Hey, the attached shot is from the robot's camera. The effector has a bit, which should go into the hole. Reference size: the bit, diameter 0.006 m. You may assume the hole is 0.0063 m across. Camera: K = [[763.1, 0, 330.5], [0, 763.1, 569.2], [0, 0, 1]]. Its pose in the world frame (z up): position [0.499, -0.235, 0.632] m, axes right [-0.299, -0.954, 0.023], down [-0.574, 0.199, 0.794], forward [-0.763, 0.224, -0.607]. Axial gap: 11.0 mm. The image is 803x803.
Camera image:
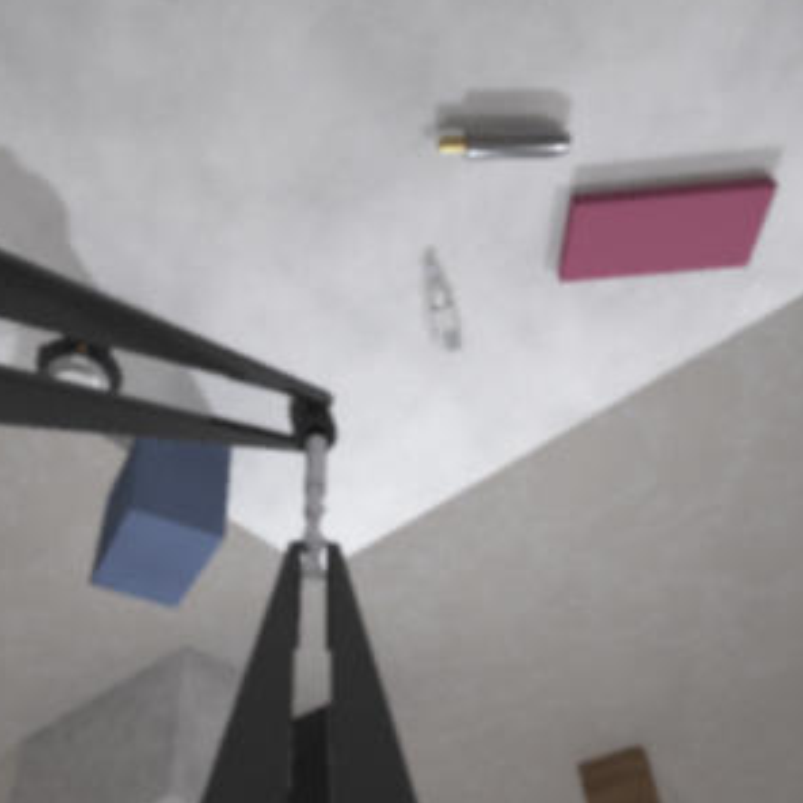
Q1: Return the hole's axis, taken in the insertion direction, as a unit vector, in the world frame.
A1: [-0.27, 0.20, -0.94]
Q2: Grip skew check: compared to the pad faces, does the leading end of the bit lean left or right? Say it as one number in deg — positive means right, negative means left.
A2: 0
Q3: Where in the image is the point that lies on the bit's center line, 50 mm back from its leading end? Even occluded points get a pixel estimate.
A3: (314, 531)
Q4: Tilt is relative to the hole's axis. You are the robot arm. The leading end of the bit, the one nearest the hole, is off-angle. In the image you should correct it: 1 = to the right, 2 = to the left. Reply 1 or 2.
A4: 2
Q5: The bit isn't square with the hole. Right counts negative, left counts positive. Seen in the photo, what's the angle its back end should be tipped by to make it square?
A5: -7°
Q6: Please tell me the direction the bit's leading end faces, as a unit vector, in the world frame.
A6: [-0.32, 0.09, -0.94]
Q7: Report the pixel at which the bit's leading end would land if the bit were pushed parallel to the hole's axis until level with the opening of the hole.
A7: (312, 429)
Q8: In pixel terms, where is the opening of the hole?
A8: (315, 435)
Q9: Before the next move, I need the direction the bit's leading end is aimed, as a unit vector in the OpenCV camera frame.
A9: [-0.01, -0.55, 0.84]
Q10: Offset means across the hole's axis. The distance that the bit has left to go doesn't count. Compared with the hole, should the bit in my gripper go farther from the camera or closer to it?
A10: It should go farther from the camera.
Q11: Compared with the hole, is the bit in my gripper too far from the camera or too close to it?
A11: It's too close to the camera.
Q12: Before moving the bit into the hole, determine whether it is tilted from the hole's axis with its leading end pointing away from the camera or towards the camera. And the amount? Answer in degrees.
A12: away, 2 degrees
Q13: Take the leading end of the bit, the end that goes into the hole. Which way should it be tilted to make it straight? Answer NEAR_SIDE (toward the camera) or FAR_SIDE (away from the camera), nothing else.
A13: NEAR_SIDE
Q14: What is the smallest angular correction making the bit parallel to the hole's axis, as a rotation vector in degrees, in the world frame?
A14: [6, -3, -2]
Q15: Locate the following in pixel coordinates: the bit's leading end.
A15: (316, 444)
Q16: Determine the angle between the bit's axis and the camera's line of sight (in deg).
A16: 24 degrees
